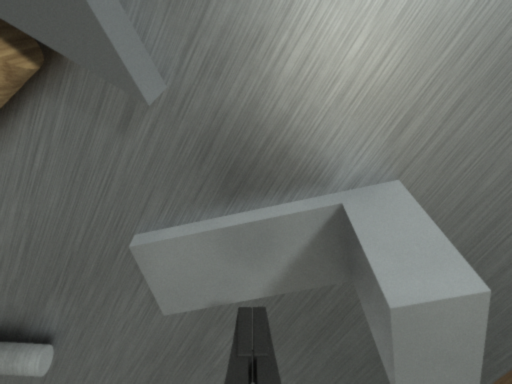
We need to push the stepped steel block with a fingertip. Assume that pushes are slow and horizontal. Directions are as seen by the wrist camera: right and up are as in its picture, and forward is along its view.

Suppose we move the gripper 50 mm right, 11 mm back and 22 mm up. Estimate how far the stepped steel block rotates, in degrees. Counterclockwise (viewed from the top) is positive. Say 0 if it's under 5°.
0
